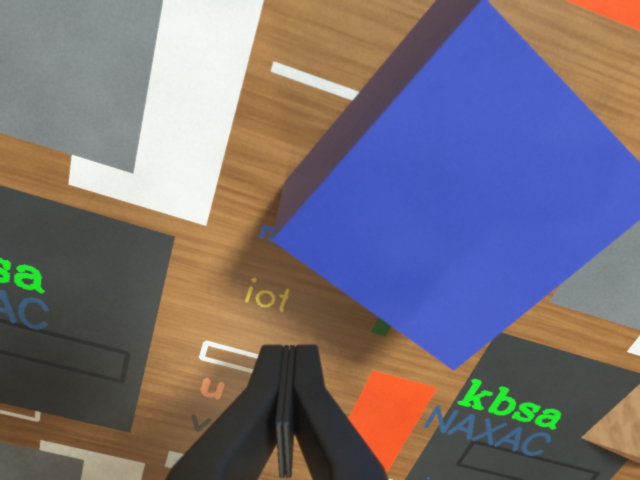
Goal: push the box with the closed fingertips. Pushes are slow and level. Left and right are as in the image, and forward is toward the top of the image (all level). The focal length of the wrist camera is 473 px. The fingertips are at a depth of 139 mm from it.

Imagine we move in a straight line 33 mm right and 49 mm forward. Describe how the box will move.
It slides, and turns clockwise by about 10° (seen from above).

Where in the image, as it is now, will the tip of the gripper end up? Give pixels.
[416, 217]

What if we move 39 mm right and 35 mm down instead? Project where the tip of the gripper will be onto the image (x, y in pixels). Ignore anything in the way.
[404, 302]

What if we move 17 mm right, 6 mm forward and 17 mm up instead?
[353, 400]

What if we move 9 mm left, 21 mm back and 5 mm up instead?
[262, 435]

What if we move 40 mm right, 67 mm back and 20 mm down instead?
[400, 467]

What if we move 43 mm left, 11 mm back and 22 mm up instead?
[121, 460]
